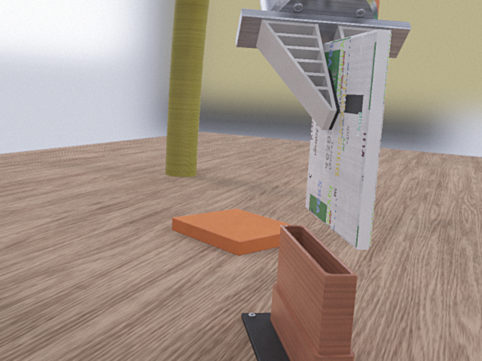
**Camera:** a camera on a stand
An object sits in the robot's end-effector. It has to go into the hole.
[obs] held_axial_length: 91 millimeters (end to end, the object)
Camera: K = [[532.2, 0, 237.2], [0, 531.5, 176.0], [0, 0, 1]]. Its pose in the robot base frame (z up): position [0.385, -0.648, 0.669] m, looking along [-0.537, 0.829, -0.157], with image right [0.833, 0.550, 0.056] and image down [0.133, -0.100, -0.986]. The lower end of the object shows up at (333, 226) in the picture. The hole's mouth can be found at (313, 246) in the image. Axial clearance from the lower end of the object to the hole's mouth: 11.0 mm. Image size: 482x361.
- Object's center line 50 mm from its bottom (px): (341, 125)
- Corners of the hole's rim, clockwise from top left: (283, 225), (302, 225), (353, 273), (328, 273)
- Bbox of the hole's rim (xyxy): [283, 225, 353, 273]
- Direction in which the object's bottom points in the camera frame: [-0.06, 0.99, 0.16]
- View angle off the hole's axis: 74°
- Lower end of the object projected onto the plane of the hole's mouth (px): (331, 247)
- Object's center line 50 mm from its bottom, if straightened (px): (341, 125)

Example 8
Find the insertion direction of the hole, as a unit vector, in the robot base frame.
[0.00, 0.00, -1.00]

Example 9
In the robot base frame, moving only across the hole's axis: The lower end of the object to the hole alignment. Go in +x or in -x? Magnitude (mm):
-x, 8.0 mm

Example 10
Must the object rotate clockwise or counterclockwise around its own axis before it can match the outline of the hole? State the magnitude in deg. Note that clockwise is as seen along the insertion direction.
0°

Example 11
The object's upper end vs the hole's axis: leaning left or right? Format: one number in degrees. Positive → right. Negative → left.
0

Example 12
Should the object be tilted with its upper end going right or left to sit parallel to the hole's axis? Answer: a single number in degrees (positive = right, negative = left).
0

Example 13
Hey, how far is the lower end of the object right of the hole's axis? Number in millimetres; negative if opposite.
+8.8

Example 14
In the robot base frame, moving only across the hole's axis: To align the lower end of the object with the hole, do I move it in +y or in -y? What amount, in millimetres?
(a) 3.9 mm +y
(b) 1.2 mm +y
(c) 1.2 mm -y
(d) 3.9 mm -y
d

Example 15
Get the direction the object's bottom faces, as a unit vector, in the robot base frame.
[0.00, 0.00, -1.00]
